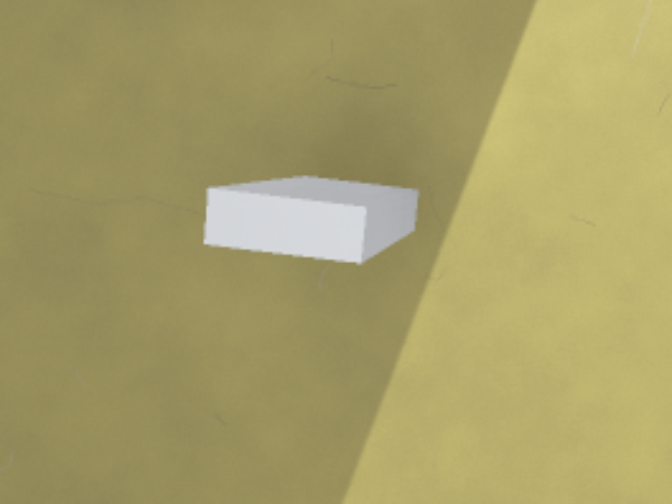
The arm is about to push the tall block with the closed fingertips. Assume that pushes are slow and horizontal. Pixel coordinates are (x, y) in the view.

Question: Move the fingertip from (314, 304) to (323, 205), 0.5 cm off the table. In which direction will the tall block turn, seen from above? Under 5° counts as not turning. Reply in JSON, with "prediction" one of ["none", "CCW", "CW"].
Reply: {"prediction": "CW"}
